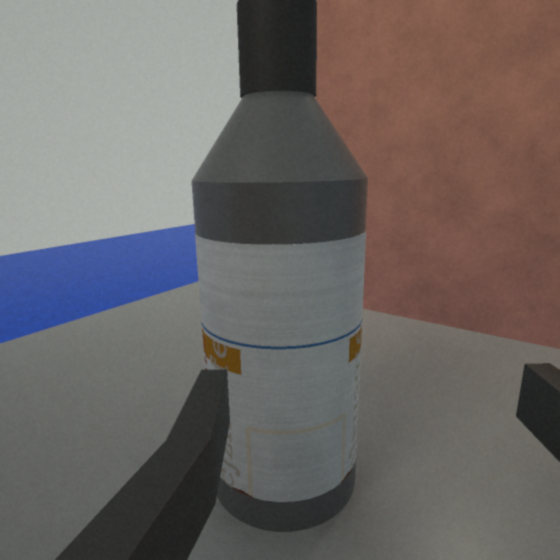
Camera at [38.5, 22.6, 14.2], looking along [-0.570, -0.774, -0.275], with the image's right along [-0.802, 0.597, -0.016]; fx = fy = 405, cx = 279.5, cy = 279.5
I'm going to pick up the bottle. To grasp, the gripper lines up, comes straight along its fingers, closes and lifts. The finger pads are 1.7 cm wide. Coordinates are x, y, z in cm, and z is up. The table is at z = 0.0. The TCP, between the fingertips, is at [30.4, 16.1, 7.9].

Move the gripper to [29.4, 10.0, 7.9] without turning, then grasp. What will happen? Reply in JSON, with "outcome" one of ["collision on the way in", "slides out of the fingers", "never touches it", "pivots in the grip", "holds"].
{"outcome": "holds"}

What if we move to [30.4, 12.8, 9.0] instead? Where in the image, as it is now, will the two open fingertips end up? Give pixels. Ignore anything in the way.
[177, 324] and [421, 320]

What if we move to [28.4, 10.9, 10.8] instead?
[204, 255] and [415, 251]

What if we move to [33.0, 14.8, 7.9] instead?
[121, 408] and [426, 402]

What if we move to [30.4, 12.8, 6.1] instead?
[185, 401] and [415, 397]
